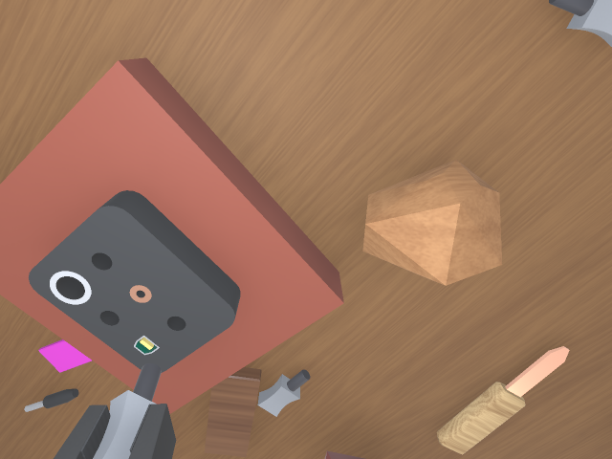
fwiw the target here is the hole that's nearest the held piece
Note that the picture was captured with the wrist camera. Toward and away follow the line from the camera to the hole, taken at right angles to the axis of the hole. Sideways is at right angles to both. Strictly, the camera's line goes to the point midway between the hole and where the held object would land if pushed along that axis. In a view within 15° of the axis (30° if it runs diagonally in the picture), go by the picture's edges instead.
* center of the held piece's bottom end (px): (152, 368)
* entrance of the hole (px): (176, 323)
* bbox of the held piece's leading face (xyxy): [142, 363, 161, 374]
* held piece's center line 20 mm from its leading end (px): (134, 420)
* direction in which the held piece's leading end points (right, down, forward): [-0.01, -0.59, 0.81]
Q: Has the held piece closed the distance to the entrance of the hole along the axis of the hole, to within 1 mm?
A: no
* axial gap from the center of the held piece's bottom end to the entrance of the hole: 30 mm
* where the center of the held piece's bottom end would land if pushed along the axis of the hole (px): (175, 318)
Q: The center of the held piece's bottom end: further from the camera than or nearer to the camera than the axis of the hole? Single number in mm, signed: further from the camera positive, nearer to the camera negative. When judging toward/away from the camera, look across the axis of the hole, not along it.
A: -3
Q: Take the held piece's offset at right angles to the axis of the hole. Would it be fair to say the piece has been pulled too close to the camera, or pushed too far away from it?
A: pulled
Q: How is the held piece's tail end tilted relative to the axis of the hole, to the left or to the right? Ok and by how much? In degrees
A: 5° right
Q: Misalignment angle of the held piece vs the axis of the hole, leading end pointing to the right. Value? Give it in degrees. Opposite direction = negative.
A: -5
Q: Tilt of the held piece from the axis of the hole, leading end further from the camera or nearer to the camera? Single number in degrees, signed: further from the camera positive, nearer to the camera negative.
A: -9
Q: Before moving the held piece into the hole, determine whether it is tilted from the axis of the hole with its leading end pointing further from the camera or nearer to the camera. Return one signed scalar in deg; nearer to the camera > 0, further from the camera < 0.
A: 9
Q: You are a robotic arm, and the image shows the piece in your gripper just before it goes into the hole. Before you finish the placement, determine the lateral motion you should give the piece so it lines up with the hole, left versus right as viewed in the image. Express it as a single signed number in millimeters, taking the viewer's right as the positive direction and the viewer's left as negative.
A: +1 mm
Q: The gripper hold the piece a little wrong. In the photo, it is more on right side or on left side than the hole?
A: Left side
